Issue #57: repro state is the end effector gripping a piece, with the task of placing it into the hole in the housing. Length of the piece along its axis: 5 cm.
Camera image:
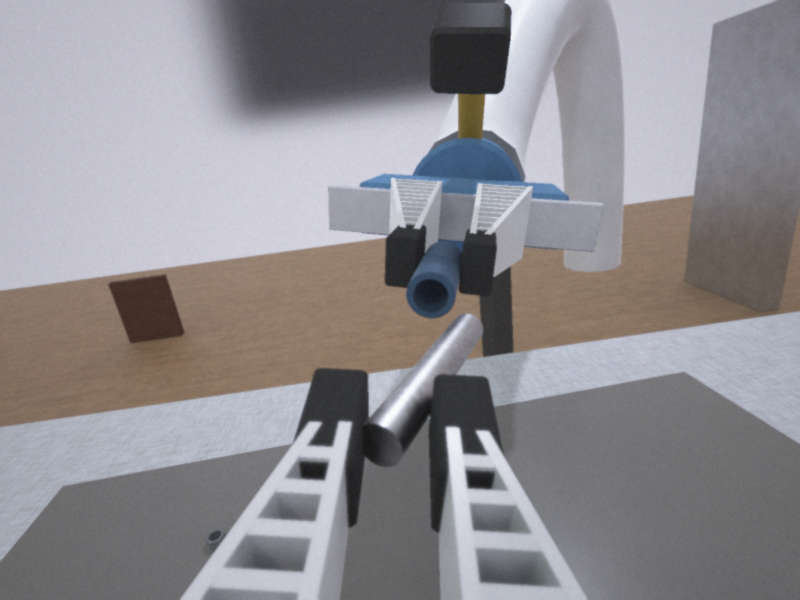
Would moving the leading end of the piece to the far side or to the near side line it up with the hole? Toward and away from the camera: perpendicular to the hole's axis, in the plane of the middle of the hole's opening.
near side

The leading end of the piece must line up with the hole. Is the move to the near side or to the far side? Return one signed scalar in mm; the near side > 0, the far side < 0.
5.3

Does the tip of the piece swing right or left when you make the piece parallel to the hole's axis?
left

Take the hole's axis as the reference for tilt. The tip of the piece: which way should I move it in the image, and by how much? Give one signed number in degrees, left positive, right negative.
13.3°

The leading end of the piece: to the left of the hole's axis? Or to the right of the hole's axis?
right
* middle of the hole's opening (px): [430, 296]
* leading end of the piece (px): [467, 328]
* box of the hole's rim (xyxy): [412, 278, 448, 312]
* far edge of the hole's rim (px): [427, 312]
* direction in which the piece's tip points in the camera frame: [0.41, -0.33, 0.85]
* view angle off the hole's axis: 21.4°
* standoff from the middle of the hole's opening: 2.6 mm
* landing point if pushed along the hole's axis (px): [468, 324]
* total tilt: 13.3°
